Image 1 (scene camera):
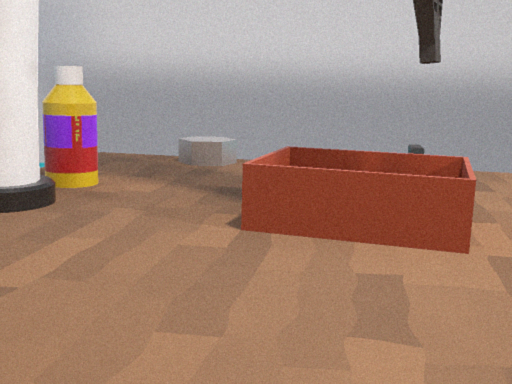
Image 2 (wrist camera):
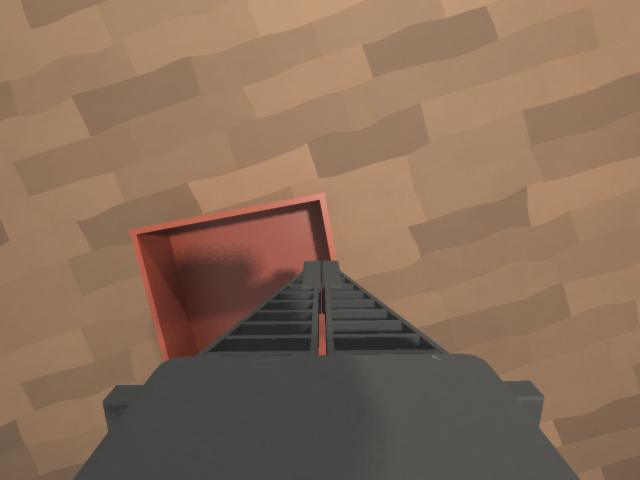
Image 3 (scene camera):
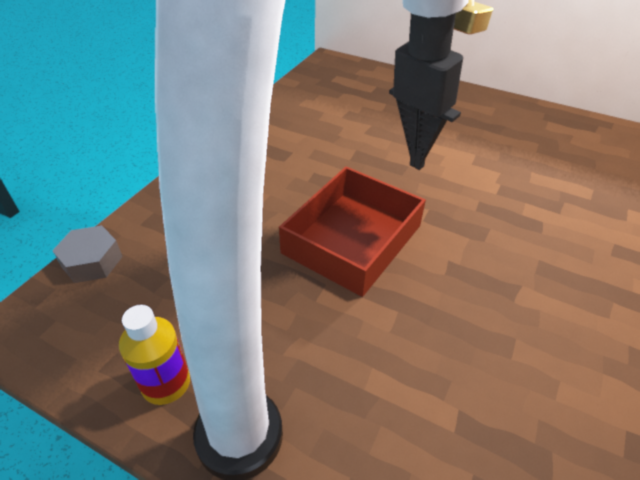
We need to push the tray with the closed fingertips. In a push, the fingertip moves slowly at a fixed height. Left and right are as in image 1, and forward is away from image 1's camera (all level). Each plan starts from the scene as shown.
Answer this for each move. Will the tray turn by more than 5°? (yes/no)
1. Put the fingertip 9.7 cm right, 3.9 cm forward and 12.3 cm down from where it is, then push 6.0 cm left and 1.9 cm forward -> no
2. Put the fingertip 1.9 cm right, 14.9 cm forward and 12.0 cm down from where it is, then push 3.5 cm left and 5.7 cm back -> no
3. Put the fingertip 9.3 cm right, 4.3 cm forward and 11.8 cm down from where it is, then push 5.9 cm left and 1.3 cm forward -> no
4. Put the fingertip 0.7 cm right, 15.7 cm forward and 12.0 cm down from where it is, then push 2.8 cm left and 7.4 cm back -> no
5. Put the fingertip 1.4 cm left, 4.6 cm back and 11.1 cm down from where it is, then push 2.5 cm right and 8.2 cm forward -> yes
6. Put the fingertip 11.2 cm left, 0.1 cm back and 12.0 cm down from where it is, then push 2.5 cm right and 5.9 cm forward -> yes
